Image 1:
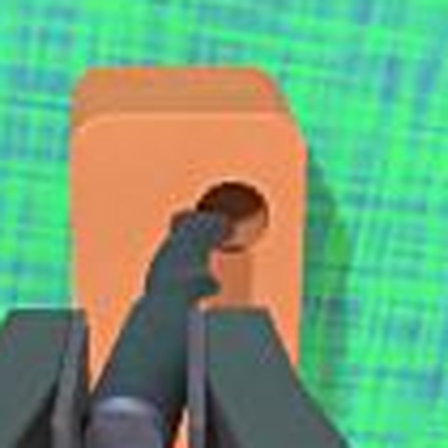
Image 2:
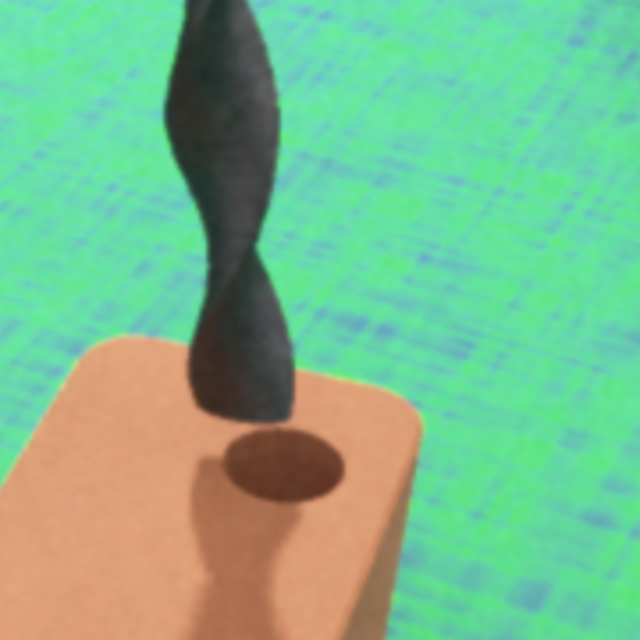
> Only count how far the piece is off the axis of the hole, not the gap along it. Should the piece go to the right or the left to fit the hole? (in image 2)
It should go to the right.

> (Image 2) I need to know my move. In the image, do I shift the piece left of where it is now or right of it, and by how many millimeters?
Right of it, 4.1 mm

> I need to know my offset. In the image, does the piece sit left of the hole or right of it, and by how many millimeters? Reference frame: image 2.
Left of it, 4.1 mm

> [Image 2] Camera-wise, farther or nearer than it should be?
Farther

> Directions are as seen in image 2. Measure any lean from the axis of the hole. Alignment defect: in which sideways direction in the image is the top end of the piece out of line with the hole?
Left

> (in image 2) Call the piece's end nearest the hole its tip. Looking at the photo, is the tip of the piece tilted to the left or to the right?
To the right.

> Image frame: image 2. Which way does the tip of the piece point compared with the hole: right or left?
Right

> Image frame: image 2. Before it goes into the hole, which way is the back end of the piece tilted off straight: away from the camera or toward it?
The back end is tilted 5° away from the camera.

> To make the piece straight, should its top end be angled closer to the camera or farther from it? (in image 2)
It should be angled closer to the camera.

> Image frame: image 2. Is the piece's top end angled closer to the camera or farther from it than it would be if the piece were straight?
It's angled farther from the camera.
